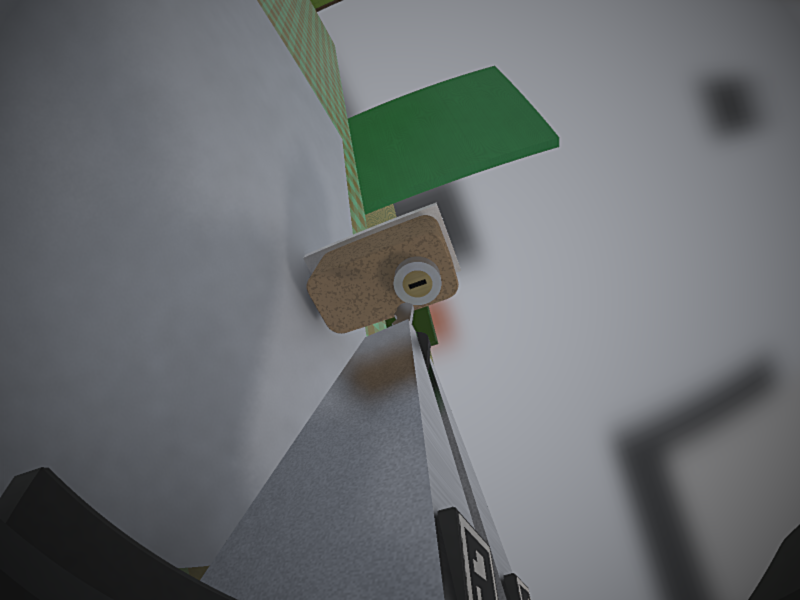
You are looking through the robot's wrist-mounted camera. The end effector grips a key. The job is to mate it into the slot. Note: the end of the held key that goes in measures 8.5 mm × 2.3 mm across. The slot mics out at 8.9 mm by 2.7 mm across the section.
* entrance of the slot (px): (417, 284)
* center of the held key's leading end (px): (404, 305)
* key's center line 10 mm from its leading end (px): (402, 316)
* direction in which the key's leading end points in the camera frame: [0.11, -0.46, 0.88]
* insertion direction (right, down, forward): [0.03, -0.47, 0.88]
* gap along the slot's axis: 12 mm
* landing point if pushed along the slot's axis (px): (405, 293)
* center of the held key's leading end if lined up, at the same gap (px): (417, 295)
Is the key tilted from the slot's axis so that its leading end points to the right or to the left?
right
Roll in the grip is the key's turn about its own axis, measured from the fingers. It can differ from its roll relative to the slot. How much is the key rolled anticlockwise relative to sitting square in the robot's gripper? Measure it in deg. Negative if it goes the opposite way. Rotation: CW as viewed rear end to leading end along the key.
-9
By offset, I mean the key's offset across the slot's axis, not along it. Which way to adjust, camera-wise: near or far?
Near.
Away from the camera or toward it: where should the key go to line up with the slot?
Toward it
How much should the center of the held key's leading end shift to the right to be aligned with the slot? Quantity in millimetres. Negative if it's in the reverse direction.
6
